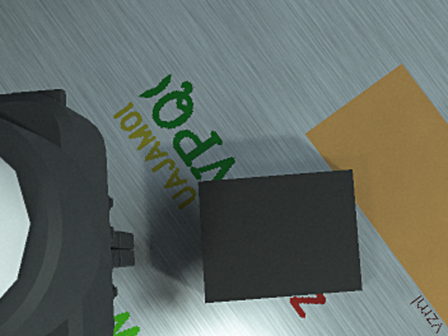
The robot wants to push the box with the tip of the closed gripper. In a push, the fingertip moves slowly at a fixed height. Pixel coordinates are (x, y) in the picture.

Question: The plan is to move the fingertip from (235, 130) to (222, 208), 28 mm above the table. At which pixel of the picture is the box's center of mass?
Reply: (282, 237)

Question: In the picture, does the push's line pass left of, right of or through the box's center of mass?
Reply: Left of it

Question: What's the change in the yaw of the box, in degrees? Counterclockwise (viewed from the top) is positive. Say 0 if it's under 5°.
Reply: 21
